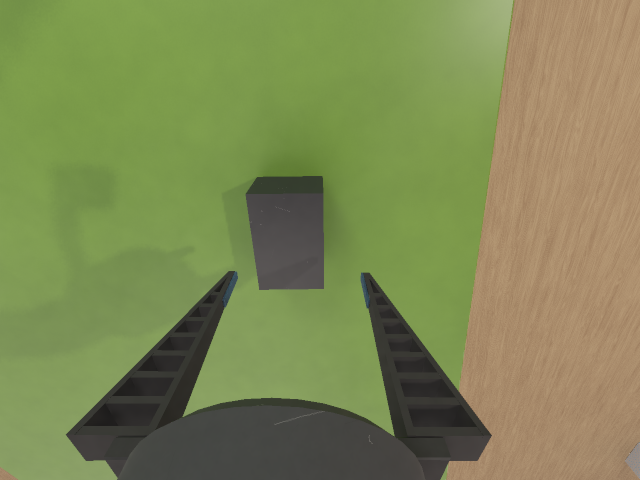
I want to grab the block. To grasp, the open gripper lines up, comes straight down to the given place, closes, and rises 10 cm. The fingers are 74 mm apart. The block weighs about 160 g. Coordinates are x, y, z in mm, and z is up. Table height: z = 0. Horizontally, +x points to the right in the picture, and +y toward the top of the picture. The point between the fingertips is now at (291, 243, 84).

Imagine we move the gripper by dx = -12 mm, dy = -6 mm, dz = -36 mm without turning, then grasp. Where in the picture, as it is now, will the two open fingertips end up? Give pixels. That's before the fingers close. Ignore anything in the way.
(235, 252) and (337, 253)

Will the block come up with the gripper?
No

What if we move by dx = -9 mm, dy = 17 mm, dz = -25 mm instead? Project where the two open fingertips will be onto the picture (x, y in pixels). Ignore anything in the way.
(229, 231) and (343, 232)
